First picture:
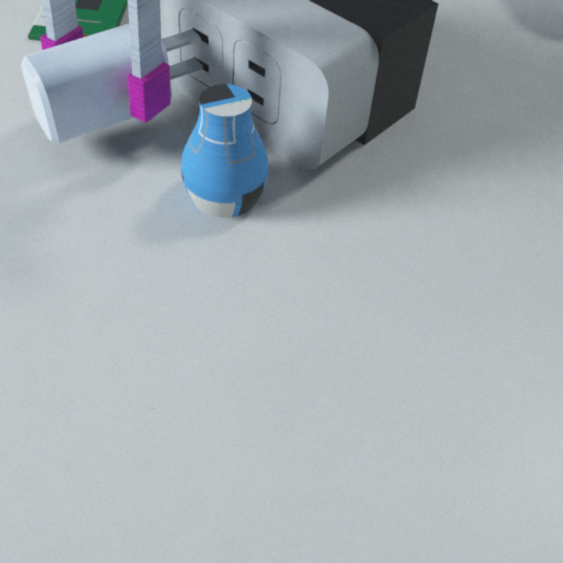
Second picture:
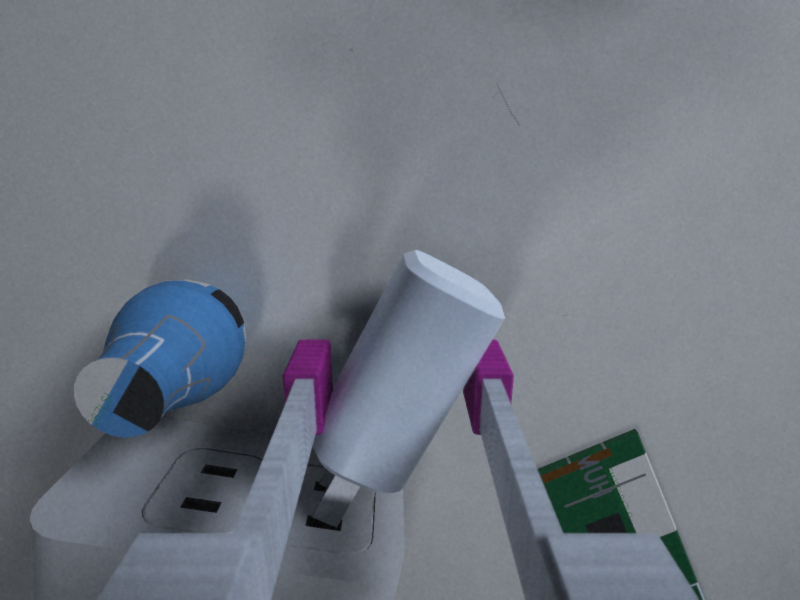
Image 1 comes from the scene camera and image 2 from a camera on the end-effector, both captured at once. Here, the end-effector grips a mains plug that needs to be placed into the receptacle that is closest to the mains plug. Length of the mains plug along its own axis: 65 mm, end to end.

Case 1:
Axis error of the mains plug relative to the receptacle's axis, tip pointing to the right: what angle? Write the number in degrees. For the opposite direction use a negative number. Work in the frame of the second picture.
-17
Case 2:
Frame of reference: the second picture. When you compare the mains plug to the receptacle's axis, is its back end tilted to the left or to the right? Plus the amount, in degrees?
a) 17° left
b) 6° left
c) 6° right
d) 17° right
d
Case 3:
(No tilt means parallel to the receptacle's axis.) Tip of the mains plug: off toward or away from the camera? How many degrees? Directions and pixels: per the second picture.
Toward, 3°
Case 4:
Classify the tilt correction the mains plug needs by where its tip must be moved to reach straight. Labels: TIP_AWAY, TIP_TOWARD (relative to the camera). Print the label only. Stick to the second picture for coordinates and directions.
TIP_AWAY
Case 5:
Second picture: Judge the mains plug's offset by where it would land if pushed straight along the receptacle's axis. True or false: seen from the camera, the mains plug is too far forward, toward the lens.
True
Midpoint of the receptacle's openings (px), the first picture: [200, 50]
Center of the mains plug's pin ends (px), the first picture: [198, 48]
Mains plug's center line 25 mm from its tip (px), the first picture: [138, 68]
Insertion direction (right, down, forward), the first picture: [0.67, -0.54, 0.52]
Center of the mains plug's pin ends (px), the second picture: [327, 504]
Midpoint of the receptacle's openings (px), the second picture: [327, 504]
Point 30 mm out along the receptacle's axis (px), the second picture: [346, 399]
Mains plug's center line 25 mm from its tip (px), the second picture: [373, 421]
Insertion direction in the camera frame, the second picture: [-0.19, 0.94, 0.30]
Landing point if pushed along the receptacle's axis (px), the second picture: [326, 508]
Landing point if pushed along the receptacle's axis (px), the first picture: [201, 47]
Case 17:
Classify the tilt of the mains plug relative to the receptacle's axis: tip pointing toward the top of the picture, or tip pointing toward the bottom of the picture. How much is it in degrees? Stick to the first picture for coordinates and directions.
9° down
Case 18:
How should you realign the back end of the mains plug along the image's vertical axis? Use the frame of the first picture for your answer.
Tilt it down
